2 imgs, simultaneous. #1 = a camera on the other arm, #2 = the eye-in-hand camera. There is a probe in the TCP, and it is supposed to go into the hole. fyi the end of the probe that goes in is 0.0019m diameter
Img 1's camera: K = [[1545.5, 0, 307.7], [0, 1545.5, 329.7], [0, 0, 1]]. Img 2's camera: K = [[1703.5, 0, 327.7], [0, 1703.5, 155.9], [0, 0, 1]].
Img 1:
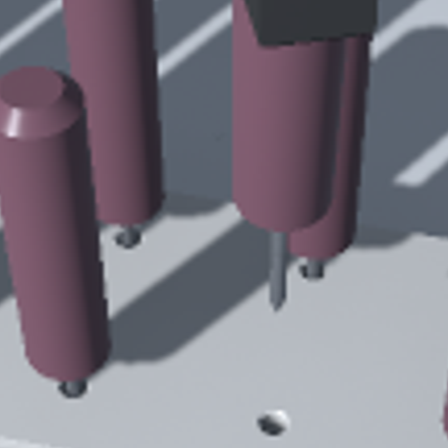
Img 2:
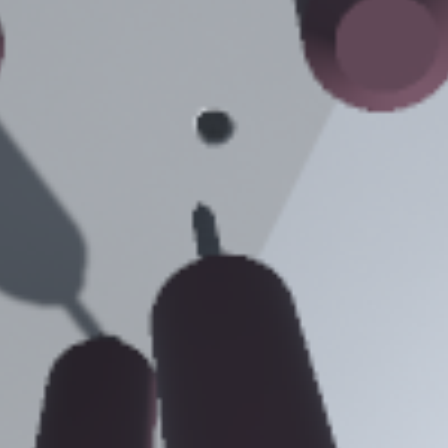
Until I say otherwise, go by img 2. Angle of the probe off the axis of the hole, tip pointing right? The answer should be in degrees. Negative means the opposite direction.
-4
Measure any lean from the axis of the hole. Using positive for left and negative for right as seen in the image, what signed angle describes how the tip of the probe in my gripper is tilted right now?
4°
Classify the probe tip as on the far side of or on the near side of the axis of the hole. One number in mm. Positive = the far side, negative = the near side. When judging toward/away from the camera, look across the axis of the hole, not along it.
-0.3
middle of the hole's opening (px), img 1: (273, 422)
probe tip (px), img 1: (277, 312)
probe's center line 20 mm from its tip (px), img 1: (282, 205)
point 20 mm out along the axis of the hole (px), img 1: (276, 324)
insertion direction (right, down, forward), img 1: [-0.03, 0.62, 0.78]
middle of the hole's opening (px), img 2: (213, 126)
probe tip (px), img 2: (200, 203)
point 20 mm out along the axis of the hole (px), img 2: (214, 204)
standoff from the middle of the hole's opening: 20.6 mm
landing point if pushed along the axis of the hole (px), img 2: (200, 122)
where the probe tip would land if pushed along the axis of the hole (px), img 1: (274, 414)
